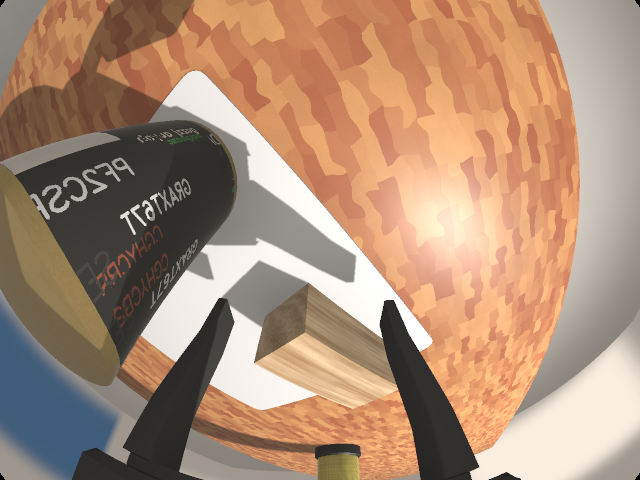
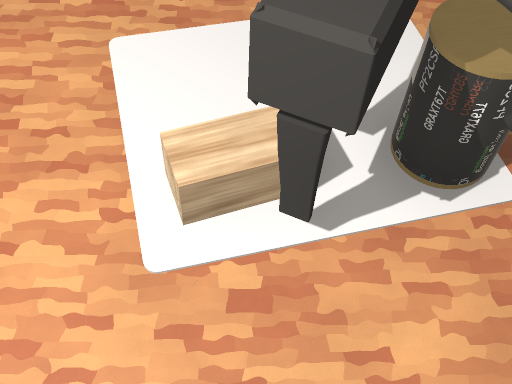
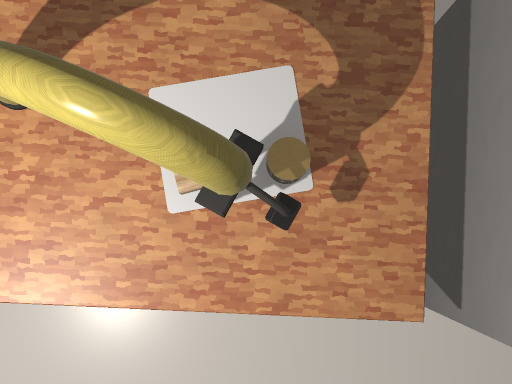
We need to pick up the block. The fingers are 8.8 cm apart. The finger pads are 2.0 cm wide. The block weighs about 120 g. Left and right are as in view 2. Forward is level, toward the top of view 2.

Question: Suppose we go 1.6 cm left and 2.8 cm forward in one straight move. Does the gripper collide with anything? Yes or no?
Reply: Yes
